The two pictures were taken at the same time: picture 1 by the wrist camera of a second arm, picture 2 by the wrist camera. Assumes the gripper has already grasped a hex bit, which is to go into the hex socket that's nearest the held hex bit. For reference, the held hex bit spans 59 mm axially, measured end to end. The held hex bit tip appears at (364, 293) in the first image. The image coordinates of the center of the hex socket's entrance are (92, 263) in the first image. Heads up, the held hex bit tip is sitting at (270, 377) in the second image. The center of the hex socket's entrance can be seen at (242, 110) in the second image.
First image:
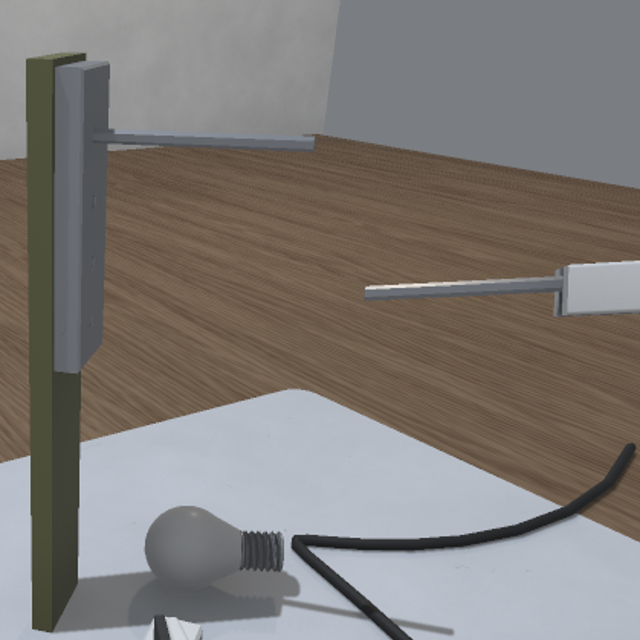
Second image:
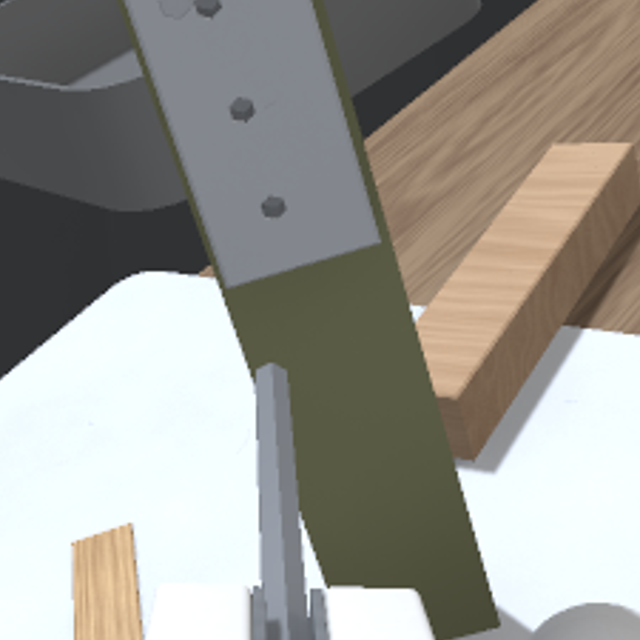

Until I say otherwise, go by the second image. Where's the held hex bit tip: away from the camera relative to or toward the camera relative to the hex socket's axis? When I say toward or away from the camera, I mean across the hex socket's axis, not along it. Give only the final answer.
away
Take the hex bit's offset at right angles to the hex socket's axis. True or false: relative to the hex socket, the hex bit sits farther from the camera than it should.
True
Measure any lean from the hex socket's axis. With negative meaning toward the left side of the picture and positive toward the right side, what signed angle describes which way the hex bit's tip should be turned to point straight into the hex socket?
-2°
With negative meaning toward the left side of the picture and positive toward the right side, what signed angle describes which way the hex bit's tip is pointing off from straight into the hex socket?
+2°
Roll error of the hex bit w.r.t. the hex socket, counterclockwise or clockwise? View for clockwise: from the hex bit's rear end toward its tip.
clockwise
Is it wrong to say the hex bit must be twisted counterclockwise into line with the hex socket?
No
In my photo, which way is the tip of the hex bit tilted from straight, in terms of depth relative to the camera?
Away from the camera
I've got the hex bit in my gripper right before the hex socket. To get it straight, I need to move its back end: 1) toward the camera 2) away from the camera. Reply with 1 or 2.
2
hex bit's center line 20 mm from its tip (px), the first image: (452, 289)
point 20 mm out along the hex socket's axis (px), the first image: (164, 269)
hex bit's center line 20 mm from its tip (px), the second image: (276, 473)
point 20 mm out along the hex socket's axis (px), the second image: (250, 163)
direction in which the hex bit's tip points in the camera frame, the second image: [0.03, -0.32, 0.95]
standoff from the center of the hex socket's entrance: 71 mm
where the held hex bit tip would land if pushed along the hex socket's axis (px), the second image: (234, 122)
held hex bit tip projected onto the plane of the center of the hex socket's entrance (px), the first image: (90, 270)
